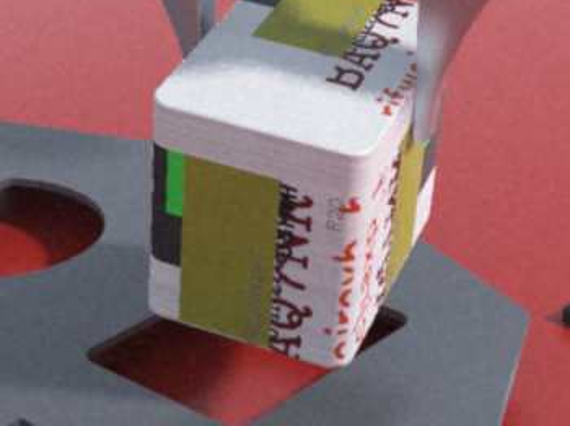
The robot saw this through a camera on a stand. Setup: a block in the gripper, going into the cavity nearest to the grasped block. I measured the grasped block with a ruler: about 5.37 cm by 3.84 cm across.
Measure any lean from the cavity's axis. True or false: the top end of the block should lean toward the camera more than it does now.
False

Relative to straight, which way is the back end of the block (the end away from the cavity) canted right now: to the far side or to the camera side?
Camera side

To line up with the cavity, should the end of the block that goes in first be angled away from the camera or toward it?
toward

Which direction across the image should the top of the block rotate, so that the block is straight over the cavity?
Left

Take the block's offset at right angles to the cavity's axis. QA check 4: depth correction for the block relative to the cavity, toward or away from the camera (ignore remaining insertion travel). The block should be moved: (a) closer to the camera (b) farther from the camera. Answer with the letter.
b

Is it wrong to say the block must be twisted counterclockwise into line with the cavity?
Yes

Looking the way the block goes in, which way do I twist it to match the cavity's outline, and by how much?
Clockwise, 17.6°

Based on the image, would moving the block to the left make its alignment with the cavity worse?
No
